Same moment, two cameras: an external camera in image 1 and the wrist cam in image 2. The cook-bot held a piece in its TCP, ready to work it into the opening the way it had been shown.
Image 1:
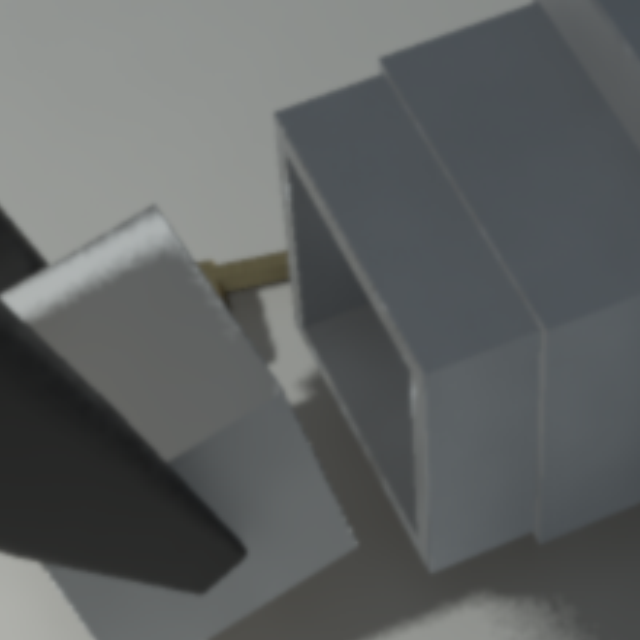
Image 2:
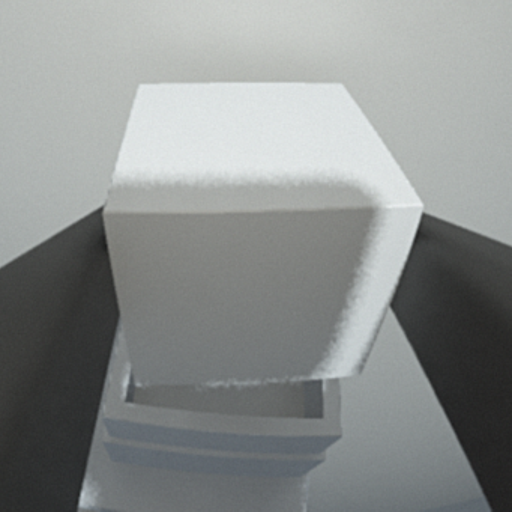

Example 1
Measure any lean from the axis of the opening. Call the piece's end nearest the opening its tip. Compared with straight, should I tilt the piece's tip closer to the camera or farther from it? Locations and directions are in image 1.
Farther from the camera.
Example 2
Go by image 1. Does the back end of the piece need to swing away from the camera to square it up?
No
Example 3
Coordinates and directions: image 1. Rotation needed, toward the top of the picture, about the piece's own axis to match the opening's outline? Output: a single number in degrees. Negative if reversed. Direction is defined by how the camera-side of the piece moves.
-5
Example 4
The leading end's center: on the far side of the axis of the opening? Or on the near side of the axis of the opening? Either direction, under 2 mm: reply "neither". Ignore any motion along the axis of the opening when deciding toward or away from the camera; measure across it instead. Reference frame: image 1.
neither
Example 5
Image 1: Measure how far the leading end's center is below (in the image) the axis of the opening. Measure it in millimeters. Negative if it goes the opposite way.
-1
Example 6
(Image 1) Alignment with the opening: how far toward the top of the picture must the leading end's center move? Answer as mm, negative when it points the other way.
-1
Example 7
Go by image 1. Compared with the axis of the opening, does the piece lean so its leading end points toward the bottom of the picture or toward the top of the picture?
up
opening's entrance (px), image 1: (352, 347)
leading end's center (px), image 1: (258, 376)
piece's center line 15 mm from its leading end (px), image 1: (186, 419)
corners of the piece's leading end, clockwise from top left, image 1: (154, 203), (284, 390), (359, 545), (235, 363)
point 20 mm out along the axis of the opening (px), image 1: (251, 387)
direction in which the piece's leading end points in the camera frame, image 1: [0.85, -0.52, 0.13]
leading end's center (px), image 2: (242, 300)
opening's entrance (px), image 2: (231, 328)
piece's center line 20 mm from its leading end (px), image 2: (247, 243)
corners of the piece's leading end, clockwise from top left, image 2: (151, 237), (319, 234), (360, 375), (134, 384)
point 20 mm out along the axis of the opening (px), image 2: (240, 292)
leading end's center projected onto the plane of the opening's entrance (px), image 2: (233, 332)
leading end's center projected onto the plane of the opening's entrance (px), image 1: (350, 340)
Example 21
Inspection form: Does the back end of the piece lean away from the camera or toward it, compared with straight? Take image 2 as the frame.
The back end leans 9° away from the camera.
